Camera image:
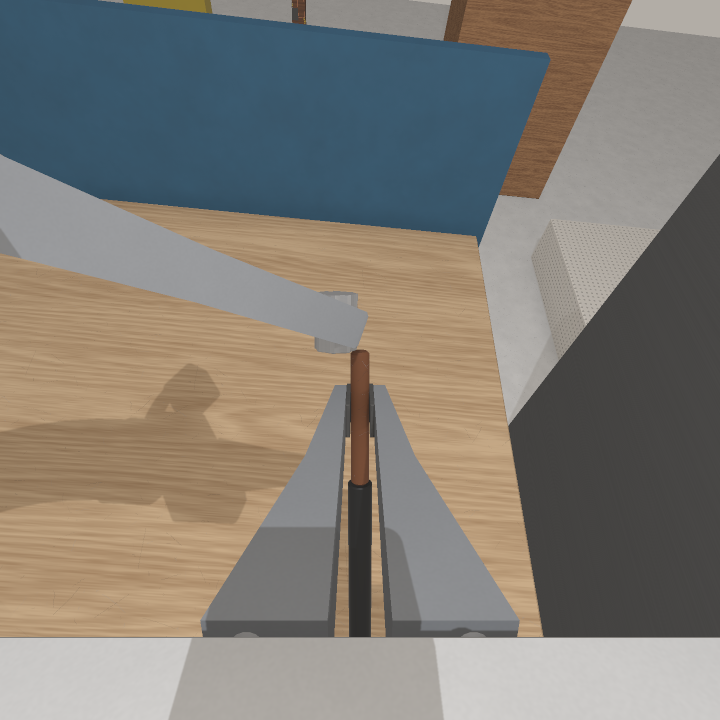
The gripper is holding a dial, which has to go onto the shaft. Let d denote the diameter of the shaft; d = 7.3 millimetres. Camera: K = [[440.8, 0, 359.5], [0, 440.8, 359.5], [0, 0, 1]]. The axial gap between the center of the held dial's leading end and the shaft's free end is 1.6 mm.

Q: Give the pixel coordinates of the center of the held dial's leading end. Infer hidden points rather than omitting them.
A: (335, 349)
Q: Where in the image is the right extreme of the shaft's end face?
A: (367, 351)
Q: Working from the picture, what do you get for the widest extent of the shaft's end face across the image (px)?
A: 14 px
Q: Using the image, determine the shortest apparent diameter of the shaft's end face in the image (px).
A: 3 px
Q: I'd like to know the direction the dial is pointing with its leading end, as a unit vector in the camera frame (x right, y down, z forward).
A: [-0.02, 0.97, 0.24]
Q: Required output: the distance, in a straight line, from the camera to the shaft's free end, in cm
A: 16.9 cm
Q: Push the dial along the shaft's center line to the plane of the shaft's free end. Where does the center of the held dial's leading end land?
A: (335, 353)
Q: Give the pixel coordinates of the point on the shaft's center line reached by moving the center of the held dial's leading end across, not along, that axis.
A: (360, 347)
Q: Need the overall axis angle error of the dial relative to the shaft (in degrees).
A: 1.5 deg
